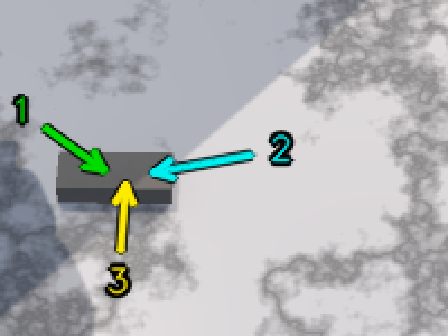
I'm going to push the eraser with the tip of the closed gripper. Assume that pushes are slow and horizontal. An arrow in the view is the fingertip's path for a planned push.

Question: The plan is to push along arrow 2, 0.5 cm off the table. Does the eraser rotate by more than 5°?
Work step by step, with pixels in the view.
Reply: The push goes from (250, 155) to (154, 172).
In the view, it goes mostly left.
The center of mass is at (115, 177).
The push's line passes through the center of mass.
Pushing left, through the center of mass, slides it with almost no turn.
Answer: No
